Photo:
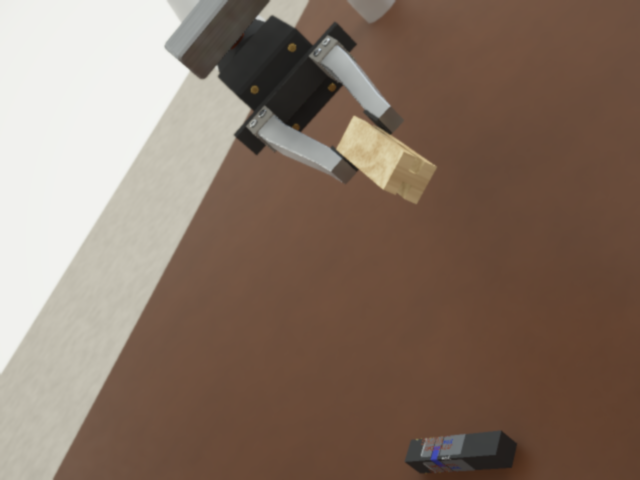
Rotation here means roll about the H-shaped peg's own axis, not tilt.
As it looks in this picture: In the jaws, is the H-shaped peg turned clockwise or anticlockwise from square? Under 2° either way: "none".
anticlockwise

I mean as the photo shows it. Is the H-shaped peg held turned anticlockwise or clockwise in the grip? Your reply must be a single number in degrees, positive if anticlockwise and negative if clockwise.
17

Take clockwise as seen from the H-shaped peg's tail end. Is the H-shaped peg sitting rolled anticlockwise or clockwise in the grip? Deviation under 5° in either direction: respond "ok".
clockwise

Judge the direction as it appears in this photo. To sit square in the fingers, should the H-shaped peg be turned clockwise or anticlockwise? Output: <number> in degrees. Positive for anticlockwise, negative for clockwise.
-17
